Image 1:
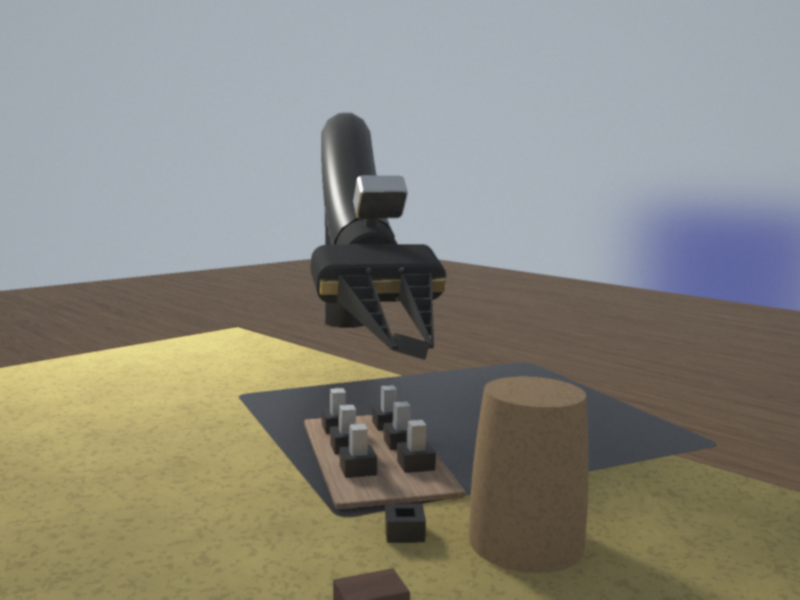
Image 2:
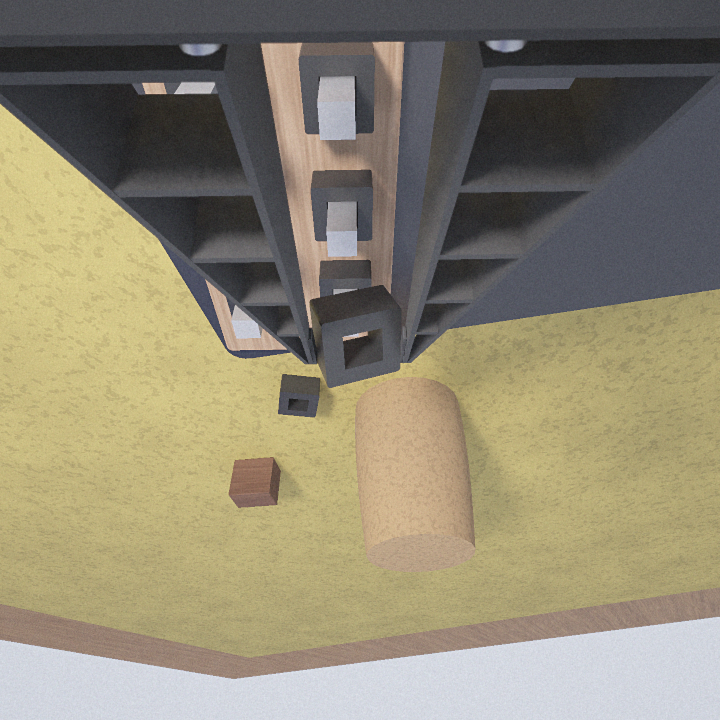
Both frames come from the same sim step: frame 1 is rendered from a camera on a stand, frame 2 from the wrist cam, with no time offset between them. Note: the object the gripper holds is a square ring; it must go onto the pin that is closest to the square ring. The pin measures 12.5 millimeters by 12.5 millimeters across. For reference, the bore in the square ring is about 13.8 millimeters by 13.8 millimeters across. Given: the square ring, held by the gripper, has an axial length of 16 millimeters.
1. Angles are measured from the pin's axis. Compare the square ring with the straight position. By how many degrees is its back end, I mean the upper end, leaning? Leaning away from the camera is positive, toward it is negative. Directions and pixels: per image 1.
+15°
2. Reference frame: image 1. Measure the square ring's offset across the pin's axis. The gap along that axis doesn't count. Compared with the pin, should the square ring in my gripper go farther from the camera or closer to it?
It should go farther from the camera.
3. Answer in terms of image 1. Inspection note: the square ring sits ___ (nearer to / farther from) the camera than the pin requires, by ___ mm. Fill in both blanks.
Nearer to, 1.2 mm
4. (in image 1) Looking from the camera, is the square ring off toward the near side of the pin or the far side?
Near side
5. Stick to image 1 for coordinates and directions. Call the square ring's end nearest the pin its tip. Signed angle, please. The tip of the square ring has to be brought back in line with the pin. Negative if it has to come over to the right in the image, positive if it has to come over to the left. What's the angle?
-15°
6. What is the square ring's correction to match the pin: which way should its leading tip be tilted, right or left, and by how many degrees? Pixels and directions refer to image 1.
Right, 15 degrees
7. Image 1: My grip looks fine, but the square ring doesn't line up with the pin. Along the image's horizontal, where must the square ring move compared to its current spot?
To the left of it.
